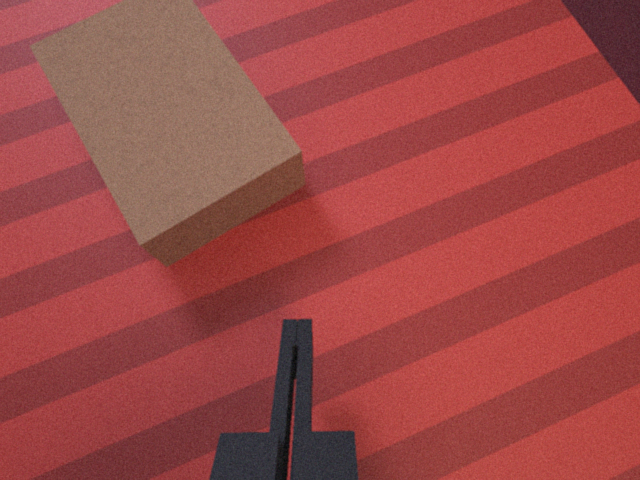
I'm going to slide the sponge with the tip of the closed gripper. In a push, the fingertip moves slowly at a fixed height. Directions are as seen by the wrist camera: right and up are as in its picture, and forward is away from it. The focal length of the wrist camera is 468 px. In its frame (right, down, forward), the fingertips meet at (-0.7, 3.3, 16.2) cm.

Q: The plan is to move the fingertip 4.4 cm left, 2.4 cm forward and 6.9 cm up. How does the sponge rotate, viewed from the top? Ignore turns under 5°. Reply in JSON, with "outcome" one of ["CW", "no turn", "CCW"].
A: {"outcome": "no turn"}
